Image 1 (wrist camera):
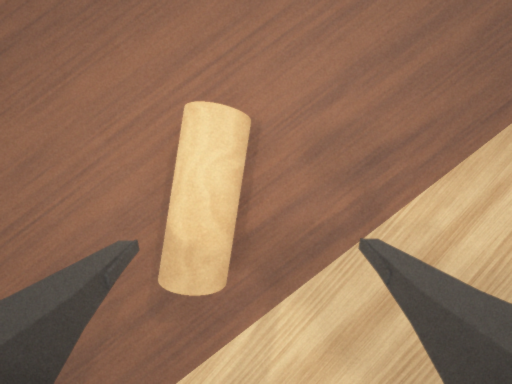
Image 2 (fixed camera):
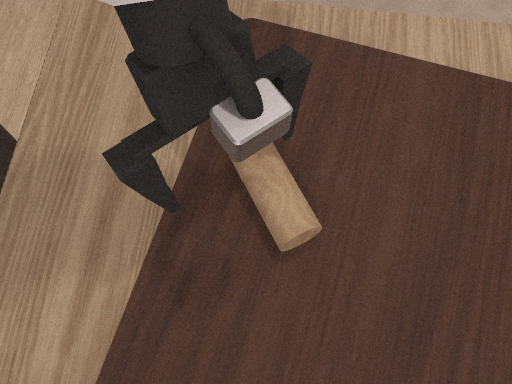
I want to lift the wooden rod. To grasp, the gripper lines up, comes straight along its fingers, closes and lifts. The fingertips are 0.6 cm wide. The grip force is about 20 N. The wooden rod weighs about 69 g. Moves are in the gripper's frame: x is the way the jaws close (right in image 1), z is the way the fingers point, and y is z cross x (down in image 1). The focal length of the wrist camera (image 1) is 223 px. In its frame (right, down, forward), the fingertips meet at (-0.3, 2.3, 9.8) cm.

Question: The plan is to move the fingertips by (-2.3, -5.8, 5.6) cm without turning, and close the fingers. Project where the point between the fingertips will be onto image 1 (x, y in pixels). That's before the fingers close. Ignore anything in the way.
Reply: (211, 105)

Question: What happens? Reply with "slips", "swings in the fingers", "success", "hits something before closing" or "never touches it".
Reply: slips
